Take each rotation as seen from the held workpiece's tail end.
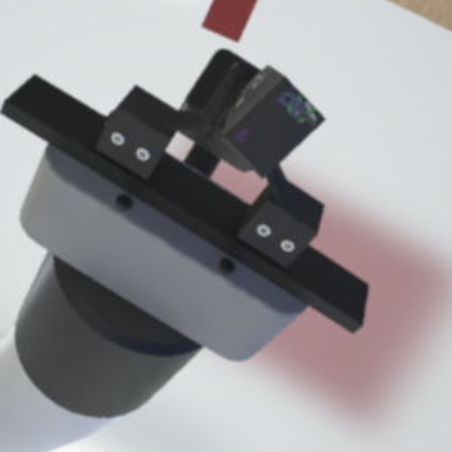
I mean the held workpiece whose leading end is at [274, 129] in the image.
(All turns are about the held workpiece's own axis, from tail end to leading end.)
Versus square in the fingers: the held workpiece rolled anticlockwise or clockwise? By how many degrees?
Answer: 12.9° anticlockwise

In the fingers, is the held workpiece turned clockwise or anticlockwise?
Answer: anticlockwise

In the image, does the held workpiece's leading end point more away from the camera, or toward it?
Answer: toward
